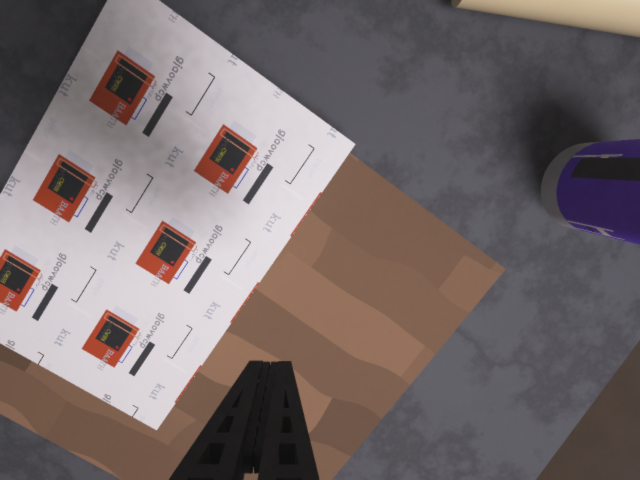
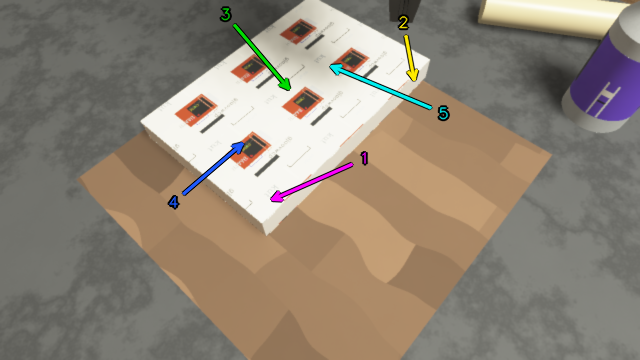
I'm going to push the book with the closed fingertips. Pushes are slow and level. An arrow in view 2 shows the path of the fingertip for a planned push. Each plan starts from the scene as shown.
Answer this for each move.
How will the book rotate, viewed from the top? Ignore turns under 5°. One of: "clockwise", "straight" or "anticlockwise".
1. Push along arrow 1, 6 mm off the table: clockwise
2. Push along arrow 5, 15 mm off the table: anticlockwise
